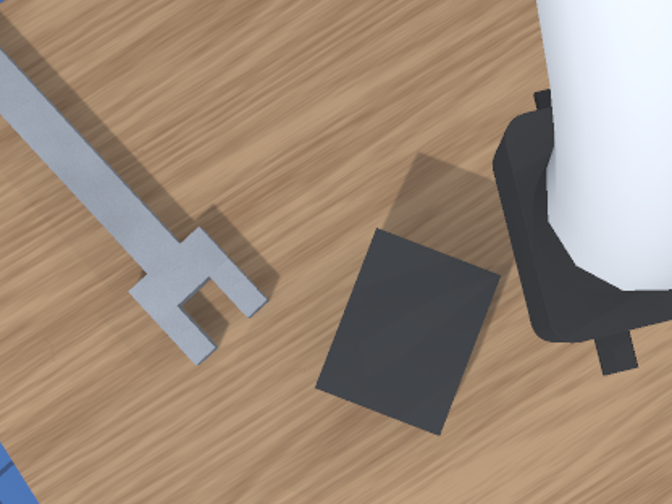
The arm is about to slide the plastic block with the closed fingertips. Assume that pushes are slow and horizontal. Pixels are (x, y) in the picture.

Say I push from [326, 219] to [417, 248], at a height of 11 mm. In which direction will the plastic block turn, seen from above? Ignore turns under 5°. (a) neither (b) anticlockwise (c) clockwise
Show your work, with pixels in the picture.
In the picture, it goes mostly right.
The center of mass is at [408, 331].
The push's line passes above the center of mass.
Pushing right, above the center of mass, turns it clockwise.
Answer: c
